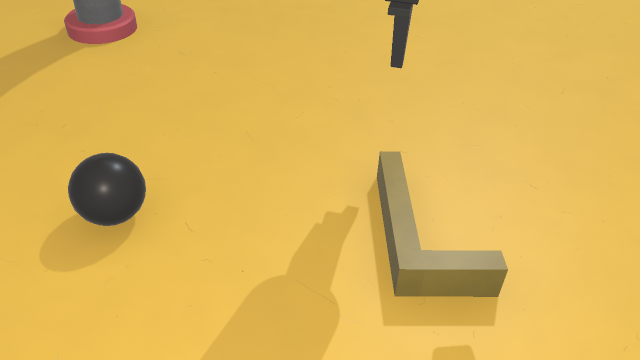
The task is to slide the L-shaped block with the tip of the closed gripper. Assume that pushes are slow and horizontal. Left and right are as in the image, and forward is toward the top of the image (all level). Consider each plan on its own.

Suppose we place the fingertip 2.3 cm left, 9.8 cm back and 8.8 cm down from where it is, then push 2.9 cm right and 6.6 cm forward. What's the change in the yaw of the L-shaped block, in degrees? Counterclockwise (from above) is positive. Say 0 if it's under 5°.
-11

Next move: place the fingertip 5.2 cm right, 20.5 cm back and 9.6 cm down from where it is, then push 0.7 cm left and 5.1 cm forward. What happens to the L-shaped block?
It slides, and turns counterclockwise by about 10° (seen from above).
